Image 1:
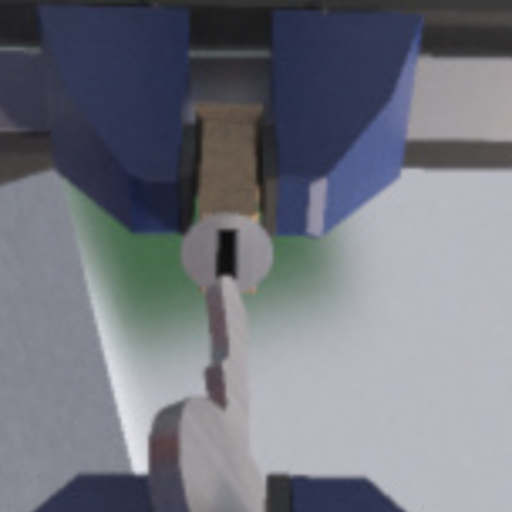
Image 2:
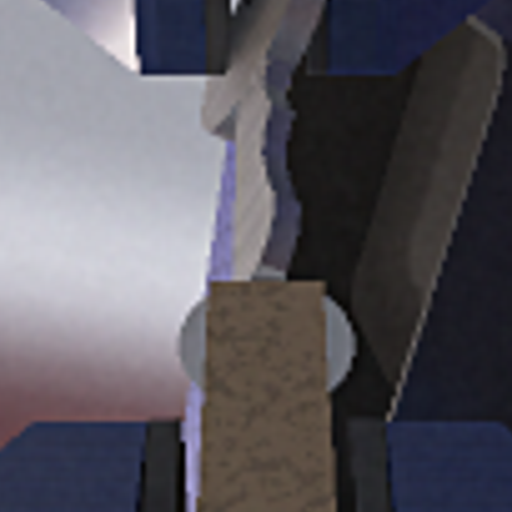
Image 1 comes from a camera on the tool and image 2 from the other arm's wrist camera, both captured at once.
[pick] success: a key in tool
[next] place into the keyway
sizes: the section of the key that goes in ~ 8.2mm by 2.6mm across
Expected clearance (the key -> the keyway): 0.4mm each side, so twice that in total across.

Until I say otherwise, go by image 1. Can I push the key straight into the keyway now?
Not yet. Twist the key 28 deg clockwise, as seen from its tail end. Then guide it straight in.
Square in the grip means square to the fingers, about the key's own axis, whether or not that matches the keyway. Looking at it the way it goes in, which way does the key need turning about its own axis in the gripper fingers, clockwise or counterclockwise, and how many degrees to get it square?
28° clockwise
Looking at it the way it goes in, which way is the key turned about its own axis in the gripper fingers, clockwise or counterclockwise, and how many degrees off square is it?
28° counterclockwise
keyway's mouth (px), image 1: [227, 254]
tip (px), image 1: [226, 286]
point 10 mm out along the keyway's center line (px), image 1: [226, 289]
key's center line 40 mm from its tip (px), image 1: [223, 478]
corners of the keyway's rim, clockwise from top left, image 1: [216, 228], [238, 229], [237, 279], [216, 279]
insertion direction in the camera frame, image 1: [0.00, -0.62, 0.78]
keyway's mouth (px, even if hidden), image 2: [266, 347]
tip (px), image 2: [266, 278]
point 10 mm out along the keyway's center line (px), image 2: [266, 272]
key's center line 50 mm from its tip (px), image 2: [266, 13]
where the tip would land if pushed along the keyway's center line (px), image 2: [266, 348]
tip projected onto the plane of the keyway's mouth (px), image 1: [227, 255]
